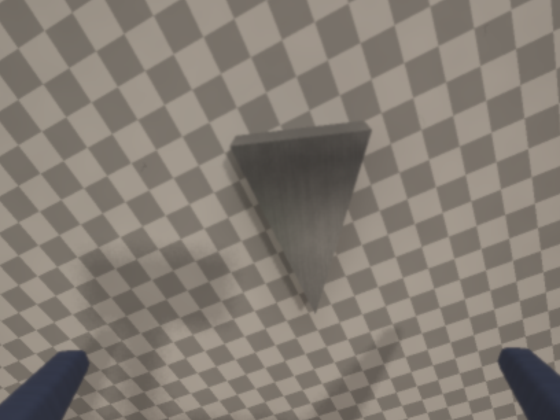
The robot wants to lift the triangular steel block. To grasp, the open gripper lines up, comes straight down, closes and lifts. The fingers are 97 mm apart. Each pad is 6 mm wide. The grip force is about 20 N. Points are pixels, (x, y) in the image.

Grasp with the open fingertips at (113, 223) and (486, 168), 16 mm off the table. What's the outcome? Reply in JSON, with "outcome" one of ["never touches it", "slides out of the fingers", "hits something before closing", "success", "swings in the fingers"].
{"outcome": "never touches it"}
